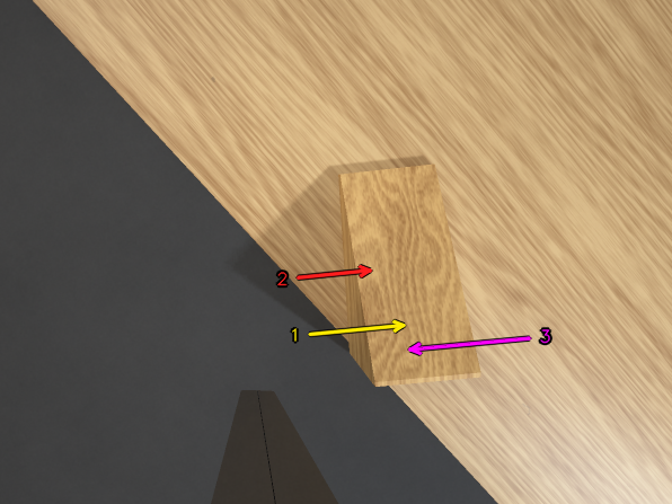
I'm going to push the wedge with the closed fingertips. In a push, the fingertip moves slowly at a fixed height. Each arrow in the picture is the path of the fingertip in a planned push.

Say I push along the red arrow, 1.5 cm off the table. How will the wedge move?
It slides, and turns clockwise by about 10° (seen from above).
